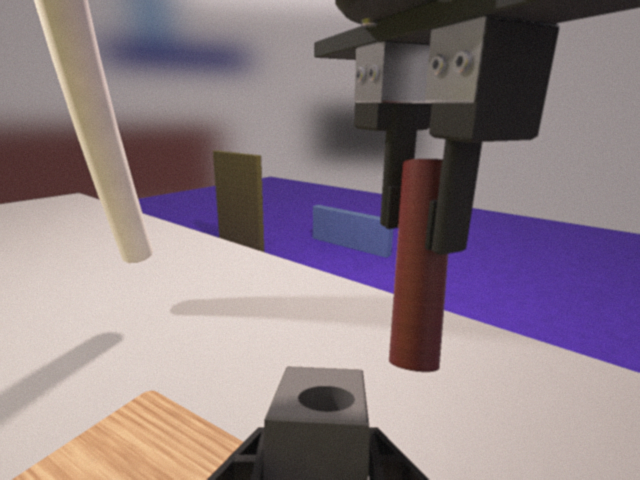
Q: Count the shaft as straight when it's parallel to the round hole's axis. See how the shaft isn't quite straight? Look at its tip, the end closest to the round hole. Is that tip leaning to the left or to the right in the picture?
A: Left
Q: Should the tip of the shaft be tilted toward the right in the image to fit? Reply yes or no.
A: yes
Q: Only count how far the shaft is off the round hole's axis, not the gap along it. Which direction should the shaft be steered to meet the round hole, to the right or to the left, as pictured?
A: It should be steered to the left.
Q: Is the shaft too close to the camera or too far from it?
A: Too far
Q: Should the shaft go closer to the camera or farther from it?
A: Closer
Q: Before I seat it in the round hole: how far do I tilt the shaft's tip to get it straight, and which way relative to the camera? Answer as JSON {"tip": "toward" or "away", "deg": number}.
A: {"tip": "away", "deg": 3}
